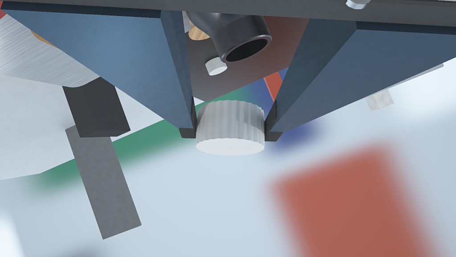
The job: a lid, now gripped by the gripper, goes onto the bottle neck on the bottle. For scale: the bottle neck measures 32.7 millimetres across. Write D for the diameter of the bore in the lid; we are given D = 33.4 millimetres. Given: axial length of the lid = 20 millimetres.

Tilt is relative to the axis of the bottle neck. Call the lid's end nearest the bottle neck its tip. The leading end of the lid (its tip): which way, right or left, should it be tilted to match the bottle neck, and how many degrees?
Left, 20°
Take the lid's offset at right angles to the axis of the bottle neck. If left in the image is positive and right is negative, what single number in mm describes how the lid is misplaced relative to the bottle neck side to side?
+22 mm
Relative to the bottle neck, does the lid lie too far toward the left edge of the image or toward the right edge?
It lies too far toward the left edge.
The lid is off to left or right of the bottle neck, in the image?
Left
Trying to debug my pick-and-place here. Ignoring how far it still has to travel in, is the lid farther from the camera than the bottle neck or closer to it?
Closer
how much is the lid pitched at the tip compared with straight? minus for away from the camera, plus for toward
-17°
